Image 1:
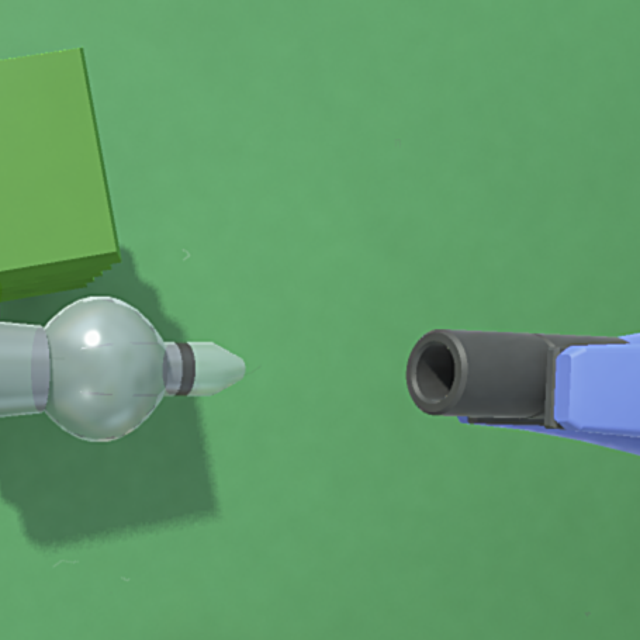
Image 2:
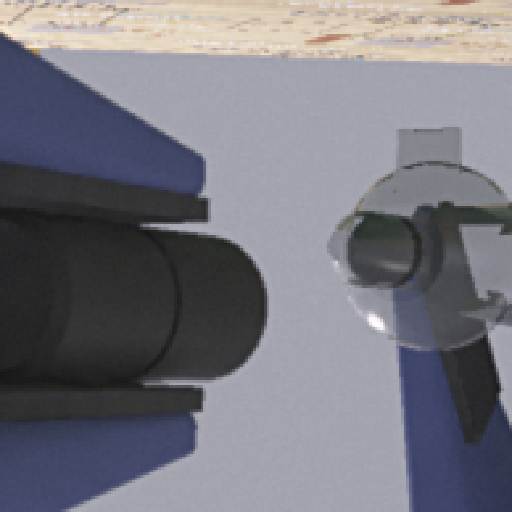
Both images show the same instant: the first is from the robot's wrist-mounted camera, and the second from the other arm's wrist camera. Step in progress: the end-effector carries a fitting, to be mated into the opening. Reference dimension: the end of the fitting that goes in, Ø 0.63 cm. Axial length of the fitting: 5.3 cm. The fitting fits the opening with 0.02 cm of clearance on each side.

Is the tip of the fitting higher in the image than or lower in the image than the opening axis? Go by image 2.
higher
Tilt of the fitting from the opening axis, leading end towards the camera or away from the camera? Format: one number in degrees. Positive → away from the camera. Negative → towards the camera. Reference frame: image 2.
2
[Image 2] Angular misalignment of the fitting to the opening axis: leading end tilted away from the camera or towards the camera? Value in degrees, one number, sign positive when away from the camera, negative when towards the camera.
2
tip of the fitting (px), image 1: [240, 369]
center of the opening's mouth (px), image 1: [432, 372]
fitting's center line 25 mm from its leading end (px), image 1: [35, 369]
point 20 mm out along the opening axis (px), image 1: [272, 366]
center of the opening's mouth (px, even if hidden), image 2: [206, 308]
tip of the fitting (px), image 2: [342, 246]
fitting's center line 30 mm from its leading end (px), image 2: [486, 261]
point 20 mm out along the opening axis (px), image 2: [331, 315]
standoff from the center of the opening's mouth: 21.1 mm
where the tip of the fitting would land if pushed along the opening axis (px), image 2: [211, 227]
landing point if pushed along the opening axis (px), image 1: [401, 374]
